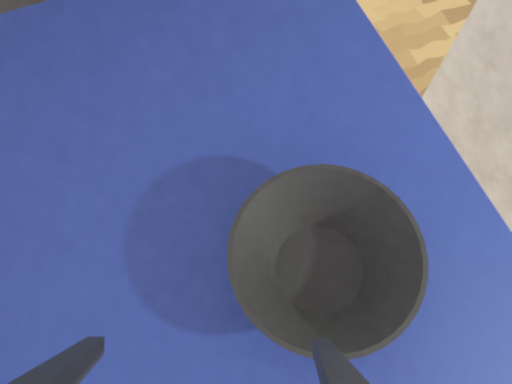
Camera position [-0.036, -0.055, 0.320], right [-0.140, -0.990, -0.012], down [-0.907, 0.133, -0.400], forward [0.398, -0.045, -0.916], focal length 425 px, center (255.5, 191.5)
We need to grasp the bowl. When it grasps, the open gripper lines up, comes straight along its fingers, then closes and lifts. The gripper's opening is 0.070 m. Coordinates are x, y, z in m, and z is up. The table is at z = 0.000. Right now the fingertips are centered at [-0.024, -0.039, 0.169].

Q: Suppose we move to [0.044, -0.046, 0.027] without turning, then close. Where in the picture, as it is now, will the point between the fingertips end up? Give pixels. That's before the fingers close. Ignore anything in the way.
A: [232, 257]

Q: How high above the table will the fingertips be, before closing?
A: 0.027 m

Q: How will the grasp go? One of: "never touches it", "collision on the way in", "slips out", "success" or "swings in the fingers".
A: swings in the fingers

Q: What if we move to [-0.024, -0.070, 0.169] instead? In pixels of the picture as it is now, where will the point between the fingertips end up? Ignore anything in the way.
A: [301, 331]

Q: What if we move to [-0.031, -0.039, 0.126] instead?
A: [221, 370]
